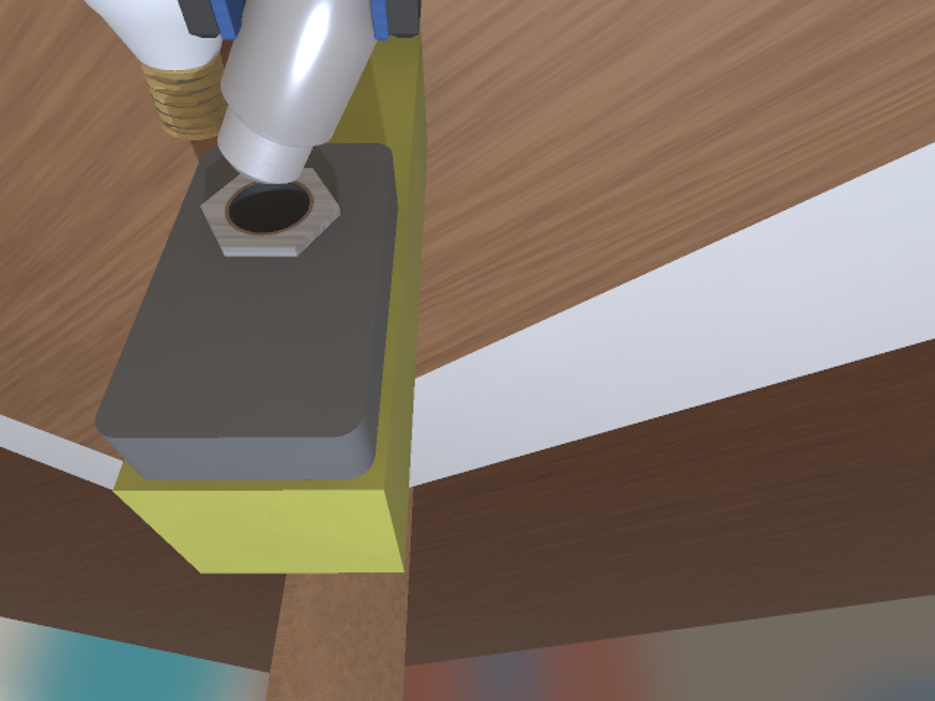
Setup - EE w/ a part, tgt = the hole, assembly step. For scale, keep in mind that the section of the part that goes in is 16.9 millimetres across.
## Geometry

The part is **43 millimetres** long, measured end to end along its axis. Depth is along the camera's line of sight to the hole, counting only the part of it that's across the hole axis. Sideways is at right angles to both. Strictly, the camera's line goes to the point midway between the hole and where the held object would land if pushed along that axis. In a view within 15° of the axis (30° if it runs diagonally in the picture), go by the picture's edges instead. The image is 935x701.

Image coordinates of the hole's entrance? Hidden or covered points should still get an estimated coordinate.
(269,205)

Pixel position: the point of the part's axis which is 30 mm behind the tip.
(309,30)

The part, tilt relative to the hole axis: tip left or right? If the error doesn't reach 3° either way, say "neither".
Left

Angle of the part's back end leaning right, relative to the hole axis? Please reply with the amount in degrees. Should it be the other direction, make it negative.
31

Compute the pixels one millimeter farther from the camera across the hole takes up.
2.9

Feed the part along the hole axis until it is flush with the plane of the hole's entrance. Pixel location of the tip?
(270,206)

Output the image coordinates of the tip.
(257,163)

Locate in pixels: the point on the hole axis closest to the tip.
(256,163)

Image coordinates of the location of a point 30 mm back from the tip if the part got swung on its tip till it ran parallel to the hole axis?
(208,12)

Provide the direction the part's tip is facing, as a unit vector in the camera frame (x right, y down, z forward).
[-0.52, 0.59, 0.62]
